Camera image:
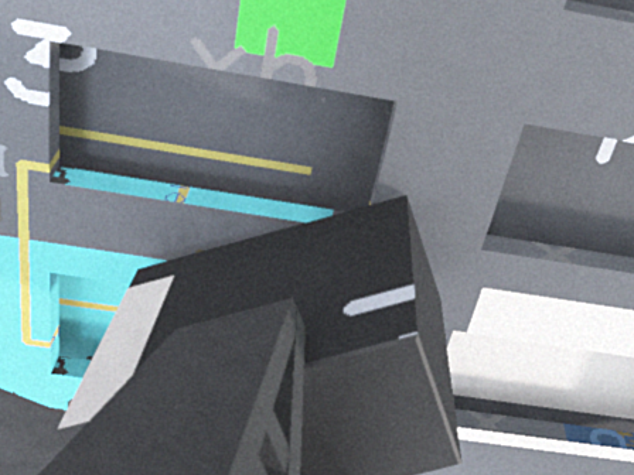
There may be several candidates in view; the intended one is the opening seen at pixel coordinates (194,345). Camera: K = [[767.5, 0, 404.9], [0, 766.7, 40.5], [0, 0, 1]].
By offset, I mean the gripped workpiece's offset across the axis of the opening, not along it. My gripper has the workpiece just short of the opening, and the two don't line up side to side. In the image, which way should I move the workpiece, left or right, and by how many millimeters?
Left, 12.8 mm
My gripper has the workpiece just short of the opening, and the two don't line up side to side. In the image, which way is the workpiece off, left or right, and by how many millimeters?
Right, 12.8 mm
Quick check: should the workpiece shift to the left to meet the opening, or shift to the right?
It should shift to the left.
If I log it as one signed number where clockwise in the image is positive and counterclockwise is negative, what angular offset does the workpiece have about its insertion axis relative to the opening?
-28°
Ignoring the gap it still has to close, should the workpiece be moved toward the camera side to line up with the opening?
No
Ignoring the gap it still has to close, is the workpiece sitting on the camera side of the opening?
Yes
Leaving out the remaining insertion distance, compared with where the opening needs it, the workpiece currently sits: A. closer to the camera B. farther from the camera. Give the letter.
A
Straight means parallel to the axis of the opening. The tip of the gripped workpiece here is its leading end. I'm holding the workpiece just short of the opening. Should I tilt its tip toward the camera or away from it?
Toward the camera.
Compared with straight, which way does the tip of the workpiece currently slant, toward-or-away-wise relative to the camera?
Away from the camera
